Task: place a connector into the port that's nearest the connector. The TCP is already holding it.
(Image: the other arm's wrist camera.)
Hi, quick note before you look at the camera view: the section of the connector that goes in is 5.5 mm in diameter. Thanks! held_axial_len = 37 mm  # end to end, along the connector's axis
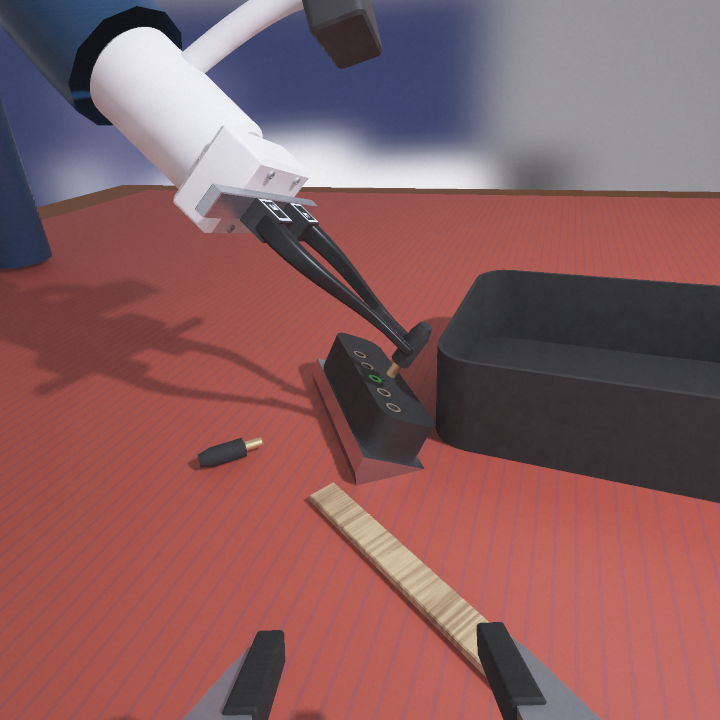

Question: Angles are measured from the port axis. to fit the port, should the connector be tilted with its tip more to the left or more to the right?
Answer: right
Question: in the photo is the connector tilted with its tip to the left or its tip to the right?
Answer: left
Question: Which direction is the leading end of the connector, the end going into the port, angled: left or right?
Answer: left
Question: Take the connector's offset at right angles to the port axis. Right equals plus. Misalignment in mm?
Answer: -1.0 mm
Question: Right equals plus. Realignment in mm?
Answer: 1.0 mm
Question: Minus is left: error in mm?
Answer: -1.0 mm
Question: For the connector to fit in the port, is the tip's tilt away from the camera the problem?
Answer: Yes
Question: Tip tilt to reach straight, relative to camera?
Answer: 9° toward the camera.
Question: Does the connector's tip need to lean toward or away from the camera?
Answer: It needs to lean toward the camera.
